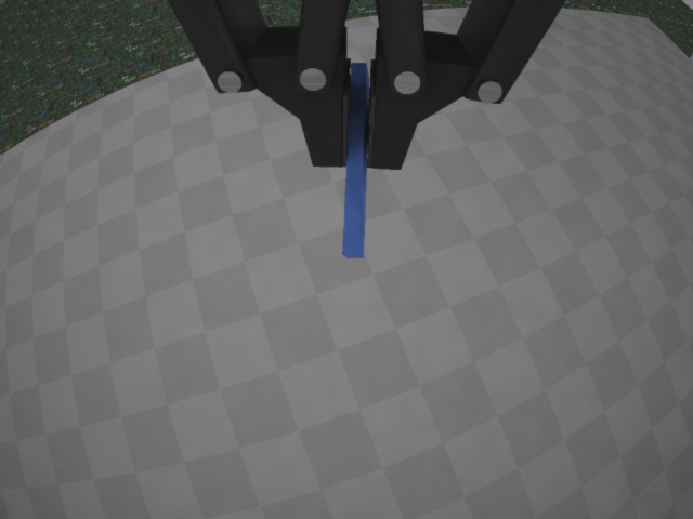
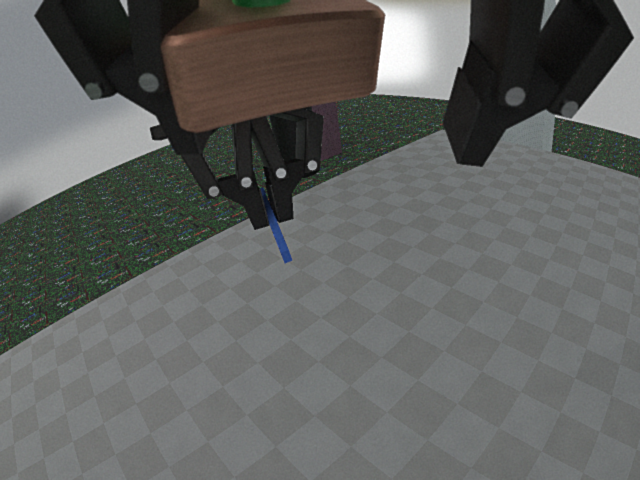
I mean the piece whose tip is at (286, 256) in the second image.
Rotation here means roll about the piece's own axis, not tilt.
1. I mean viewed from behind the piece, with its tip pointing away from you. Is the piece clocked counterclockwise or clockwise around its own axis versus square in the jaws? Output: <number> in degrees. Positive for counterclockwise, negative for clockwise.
-7

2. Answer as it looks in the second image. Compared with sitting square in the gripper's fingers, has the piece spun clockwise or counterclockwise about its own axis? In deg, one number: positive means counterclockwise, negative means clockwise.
7
